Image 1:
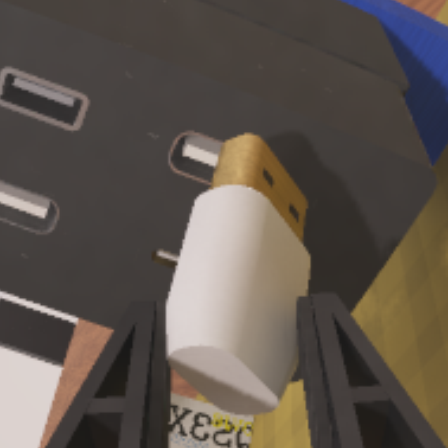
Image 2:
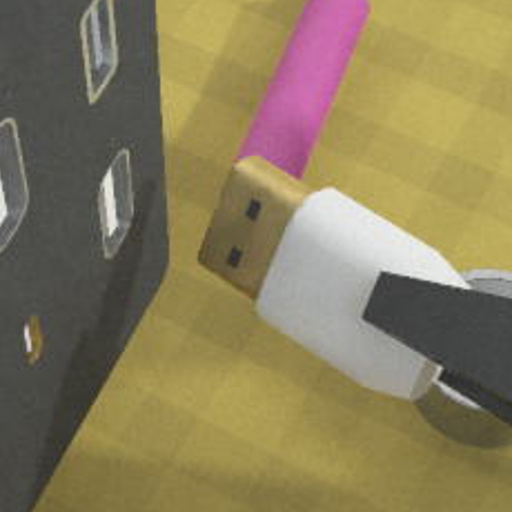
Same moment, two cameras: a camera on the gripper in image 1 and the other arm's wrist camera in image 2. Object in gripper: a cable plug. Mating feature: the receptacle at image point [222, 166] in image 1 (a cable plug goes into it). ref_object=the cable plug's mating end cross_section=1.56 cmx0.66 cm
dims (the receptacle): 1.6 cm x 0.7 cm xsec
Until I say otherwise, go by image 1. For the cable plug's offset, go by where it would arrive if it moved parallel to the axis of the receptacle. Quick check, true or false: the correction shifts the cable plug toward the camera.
False

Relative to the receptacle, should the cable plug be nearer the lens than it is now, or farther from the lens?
Farther

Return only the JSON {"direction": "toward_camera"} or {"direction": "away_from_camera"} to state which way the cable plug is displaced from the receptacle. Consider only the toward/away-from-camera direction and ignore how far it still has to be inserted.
{"direction": "toward_camera"}

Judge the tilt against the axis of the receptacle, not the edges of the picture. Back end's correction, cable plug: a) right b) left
a

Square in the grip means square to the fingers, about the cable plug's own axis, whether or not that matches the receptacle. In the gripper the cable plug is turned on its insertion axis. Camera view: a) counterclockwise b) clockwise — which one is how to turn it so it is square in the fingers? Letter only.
b

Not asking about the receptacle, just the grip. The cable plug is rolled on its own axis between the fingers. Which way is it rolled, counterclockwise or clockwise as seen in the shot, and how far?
Counterclockwise, 31°

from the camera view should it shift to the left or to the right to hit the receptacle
to the left

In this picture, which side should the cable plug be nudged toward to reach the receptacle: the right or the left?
It should be nudged toward the left.

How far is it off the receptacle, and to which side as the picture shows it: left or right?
6 mm to the right

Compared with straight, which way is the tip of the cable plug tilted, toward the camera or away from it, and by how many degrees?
Toward the camera, 13°

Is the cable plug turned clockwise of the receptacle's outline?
Yes.

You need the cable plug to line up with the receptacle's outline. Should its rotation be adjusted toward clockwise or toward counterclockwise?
It should be adjusted toward counterclockwise.
